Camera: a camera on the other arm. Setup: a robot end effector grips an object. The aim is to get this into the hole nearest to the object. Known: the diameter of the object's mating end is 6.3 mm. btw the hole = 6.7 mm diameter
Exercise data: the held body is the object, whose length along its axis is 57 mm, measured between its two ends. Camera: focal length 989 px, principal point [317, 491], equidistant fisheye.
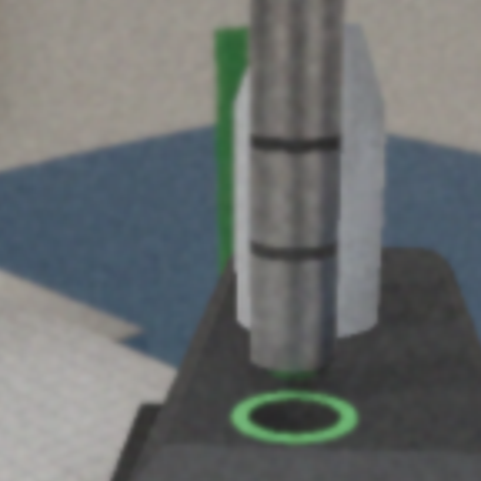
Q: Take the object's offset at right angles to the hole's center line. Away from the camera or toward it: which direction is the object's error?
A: Away from the camera.
